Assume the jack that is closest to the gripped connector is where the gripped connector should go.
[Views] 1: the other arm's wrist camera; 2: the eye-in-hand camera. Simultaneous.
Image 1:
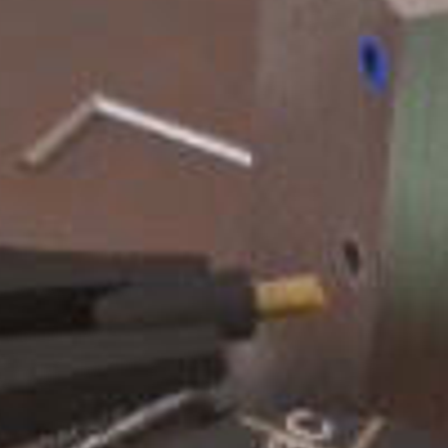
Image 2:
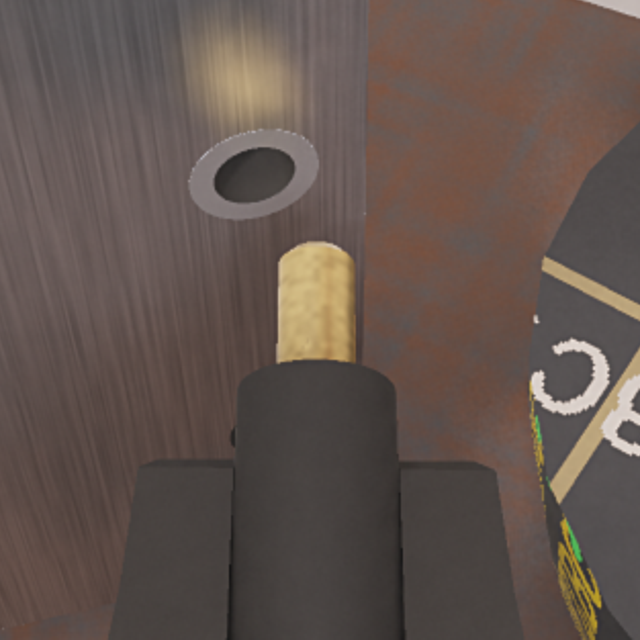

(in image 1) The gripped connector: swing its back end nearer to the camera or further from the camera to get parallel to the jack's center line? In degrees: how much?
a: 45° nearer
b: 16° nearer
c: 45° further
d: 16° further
b
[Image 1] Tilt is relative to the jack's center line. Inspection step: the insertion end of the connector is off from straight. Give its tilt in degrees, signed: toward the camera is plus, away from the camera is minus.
16°
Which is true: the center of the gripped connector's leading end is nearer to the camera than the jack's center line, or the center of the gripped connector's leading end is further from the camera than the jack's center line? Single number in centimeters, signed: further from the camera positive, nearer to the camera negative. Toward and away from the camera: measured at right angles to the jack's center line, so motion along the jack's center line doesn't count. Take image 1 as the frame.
-0.05
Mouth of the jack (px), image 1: [353, 258]
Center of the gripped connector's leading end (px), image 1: [322, 292]
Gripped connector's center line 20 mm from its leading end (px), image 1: [192, 310]
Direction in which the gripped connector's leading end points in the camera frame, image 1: [0.99, -0.14, -0.04]
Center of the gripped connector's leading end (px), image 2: [316, 255]
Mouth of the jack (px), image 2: [254, 175]
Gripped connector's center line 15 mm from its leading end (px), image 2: [316, 448]
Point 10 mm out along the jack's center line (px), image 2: [286, 281]
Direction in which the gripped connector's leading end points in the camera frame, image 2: [0.02, -0.83, 0.56]
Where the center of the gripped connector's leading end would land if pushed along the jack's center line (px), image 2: [296, 191]
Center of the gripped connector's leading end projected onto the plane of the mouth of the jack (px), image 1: [360, 284]
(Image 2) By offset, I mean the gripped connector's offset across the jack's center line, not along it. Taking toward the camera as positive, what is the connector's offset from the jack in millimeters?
-3.2 mm
